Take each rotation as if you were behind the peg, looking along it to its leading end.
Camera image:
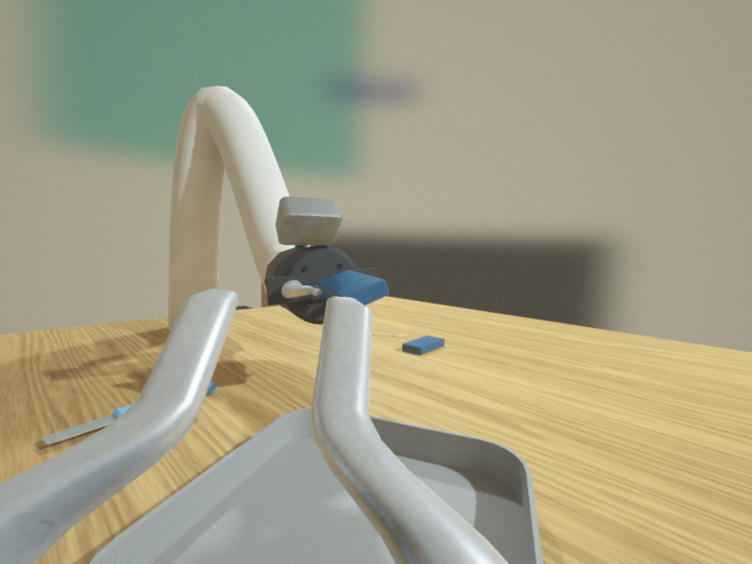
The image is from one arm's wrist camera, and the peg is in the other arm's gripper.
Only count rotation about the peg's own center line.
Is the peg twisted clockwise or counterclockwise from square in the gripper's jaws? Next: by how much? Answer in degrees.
16° clockwise
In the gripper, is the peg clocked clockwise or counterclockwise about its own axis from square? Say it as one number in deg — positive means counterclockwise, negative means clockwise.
-16
